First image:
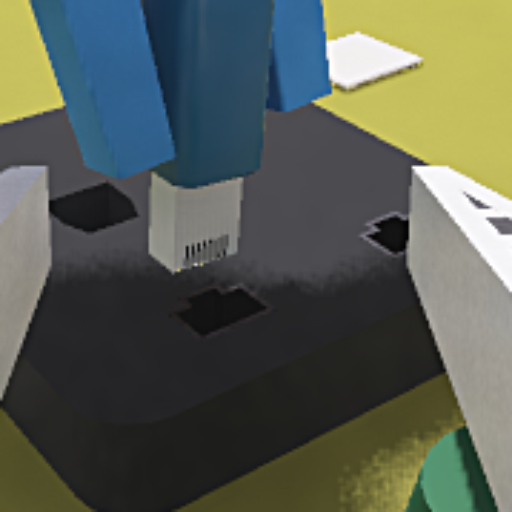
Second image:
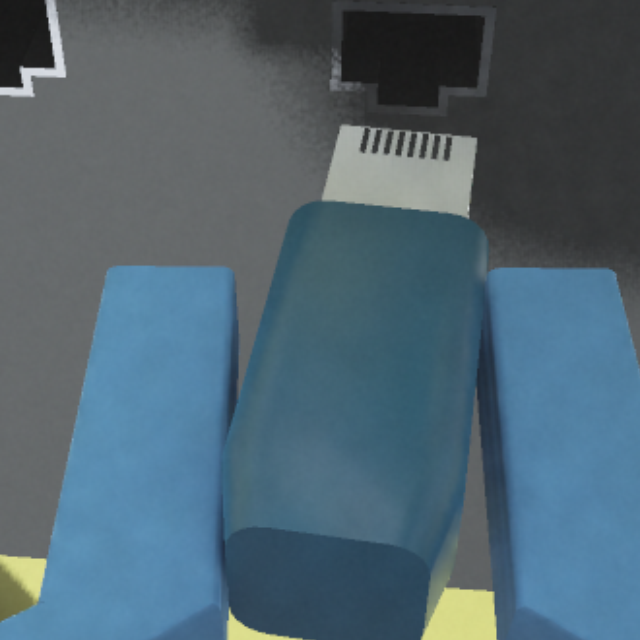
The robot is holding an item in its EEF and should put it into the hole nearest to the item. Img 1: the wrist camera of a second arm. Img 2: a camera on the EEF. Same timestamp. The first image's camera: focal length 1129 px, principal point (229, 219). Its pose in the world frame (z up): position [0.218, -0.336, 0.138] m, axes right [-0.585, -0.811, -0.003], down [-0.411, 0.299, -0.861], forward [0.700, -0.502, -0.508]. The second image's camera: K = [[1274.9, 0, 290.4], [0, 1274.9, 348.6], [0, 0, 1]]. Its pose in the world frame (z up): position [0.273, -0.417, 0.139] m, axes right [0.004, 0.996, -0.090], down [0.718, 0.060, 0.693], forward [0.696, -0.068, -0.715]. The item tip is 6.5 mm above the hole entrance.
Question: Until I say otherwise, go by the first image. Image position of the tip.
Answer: (192, 254)
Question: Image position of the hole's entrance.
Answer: (221, 311)
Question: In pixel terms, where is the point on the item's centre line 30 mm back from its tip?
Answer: (203, 65)
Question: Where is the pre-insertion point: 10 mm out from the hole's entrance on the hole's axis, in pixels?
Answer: (221, 254)
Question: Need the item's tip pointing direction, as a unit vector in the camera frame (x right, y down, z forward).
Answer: [-0.06, 0.88, 0.46]
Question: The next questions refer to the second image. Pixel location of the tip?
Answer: (406, 161)
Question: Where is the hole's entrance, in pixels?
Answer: (411, 49)
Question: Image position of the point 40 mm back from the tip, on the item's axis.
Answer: (339, 521)
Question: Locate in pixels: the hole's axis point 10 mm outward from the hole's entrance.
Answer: (408, 114)
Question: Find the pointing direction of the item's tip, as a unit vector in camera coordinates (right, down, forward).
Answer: [0.17, -0.69, 0.71]
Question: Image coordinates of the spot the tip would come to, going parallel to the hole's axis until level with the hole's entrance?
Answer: (408, 119)
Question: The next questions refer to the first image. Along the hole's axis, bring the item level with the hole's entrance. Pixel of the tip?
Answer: (193, 290)
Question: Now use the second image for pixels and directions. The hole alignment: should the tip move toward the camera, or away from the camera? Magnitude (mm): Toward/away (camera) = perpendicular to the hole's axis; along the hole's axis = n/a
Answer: Toward, 7 mm
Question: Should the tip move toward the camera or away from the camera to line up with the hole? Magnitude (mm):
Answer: Toward, 7 mm
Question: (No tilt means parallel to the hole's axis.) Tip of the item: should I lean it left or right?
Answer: Left.
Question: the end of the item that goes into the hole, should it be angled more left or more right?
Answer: left
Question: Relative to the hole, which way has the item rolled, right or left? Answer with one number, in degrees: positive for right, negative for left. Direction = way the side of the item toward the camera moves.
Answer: 0
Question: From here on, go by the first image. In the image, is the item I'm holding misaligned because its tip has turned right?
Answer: No
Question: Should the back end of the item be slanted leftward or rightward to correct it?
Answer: It should be slanted leftward.
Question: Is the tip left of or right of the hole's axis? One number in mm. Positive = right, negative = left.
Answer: -4
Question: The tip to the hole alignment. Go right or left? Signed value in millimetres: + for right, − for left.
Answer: +4
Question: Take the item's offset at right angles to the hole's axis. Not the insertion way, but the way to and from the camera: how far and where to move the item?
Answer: 6 mm closer to the camera
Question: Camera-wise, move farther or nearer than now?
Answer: Nearer
